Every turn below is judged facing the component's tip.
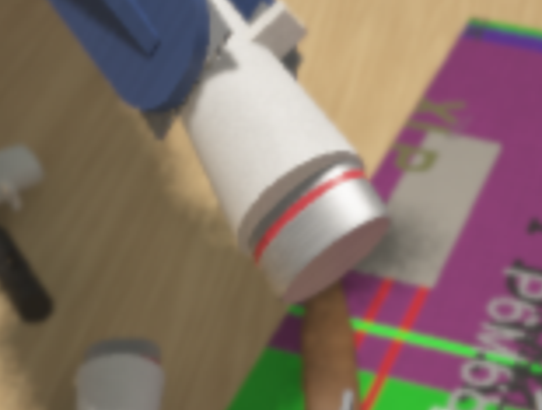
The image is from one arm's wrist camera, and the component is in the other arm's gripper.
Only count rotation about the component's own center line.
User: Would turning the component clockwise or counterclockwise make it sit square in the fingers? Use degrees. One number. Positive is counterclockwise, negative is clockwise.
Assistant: 17
